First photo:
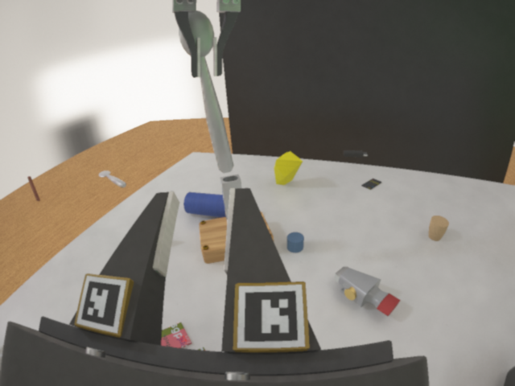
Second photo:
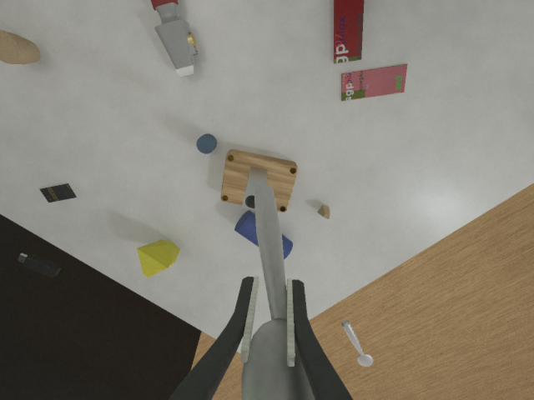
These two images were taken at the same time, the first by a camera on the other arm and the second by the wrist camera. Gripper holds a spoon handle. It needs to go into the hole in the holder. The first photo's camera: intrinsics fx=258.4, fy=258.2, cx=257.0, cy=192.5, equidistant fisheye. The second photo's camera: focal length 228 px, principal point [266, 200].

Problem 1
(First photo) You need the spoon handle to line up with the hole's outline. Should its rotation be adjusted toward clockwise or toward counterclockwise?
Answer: It should be adjusted toward counterclockwise.
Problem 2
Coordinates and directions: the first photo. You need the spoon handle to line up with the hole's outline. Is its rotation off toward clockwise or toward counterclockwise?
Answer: It's off toward clockwise.
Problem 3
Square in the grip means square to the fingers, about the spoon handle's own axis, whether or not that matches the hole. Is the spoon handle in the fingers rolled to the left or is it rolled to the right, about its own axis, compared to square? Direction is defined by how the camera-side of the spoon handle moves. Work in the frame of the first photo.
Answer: left
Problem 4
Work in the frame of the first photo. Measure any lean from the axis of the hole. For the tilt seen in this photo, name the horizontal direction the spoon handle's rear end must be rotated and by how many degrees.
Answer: Right, 6.0°
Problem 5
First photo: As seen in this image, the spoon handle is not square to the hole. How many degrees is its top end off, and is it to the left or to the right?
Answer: 6.0 degrees, to the left
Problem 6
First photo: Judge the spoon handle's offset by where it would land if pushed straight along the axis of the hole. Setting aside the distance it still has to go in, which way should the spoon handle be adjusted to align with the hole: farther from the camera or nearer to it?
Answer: Farther
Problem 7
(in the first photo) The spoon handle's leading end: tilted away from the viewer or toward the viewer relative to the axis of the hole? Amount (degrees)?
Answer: toward, 4.0°
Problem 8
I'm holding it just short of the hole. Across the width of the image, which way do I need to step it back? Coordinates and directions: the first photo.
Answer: To the right.
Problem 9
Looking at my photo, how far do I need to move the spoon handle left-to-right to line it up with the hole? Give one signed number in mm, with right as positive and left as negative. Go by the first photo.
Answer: +2.0 mm
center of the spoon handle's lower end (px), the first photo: [227, 171]
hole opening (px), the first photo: [230, 178]
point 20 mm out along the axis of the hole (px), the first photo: [227, 159]
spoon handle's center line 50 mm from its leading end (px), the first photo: [213, 115]
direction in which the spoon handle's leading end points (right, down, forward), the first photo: [0.18, 0.89, 0.43]
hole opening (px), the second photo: [254, 202]
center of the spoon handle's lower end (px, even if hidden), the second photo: [263, 188]
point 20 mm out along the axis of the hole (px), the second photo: [252, 214]
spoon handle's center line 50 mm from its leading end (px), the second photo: [269, 233]
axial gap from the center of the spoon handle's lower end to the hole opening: 17.1 mm
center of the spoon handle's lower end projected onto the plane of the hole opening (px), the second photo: [263, 179]
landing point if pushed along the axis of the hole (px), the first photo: [229, 188]
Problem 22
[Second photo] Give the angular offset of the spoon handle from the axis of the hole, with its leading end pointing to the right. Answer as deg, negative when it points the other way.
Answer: -5.2
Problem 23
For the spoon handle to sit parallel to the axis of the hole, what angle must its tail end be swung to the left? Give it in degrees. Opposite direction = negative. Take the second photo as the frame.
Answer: 5.2
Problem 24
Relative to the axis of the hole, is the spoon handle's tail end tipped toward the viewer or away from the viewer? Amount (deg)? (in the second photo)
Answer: away, 5.0°
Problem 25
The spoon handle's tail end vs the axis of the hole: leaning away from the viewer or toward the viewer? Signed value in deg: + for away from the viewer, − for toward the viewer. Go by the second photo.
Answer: 5.0
